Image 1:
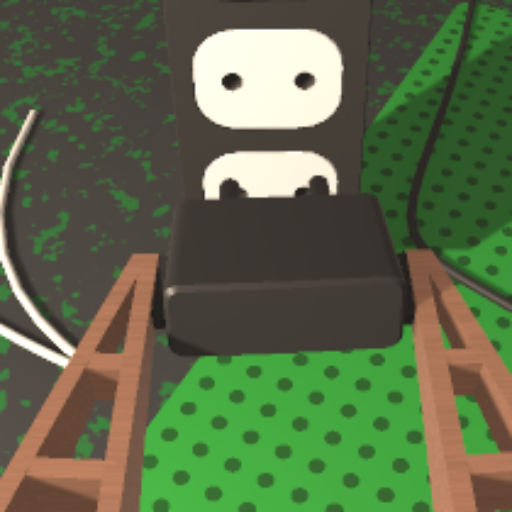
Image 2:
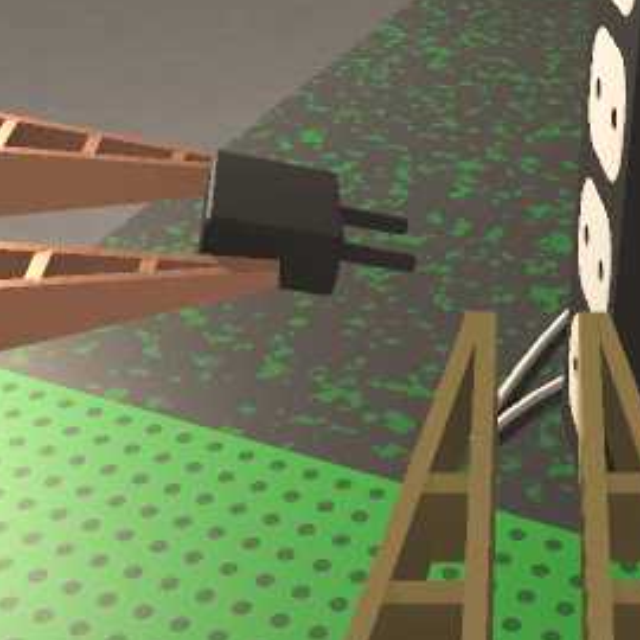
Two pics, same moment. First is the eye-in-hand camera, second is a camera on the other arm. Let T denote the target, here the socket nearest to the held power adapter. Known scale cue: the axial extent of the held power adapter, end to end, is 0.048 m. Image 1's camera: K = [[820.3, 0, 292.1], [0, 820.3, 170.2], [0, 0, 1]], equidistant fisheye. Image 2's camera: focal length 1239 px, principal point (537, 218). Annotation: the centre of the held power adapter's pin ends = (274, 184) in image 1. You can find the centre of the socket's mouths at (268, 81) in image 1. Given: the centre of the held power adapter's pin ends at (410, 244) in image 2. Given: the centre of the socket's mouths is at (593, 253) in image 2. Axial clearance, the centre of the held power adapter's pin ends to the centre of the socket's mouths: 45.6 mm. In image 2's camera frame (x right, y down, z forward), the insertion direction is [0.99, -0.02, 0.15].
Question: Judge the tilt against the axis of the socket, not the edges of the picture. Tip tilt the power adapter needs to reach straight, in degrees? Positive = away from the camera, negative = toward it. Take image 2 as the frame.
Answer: -8.5°
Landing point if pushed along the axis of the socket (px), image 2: (595, 241)
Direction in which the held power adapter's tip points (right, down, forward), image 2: [0.94, 0.17, 0.29]
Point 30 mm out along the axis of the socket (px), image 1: (268, 153)
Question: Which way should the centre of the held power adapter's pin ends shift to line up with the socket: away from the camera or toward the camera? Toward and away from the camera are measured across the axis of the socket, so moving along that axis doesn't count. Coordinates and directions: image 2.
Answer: Away
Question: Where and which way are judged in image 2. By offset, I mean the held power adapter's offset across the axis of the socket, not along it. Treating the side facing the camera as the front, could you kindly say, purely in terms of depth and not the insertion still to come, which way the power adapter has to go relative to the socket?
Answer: Toward the back
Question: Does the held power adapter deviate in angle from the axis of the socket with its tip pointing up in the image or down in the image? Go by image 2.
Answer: Down
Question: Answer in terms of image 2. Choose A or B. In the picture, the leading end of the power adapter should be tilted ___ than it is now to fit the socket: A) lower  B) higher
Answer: B
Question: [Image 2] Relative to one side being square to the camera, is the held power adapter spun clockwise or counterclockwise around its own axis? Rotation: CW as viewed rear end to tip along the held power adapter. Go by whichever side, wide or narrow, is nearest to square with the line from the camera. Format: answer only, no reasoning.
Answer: Clockwise
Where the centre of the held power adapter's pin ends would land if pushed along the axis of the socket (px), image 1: (273, 68)
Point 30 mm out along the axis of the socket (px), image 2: (473, 255)
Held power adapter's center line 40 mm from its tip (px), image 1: (283, 292)
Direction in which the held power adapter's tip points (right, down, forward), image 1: [-0.06, -0.45, 0.89]
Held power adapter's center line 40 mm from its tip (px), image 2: (242, 215)
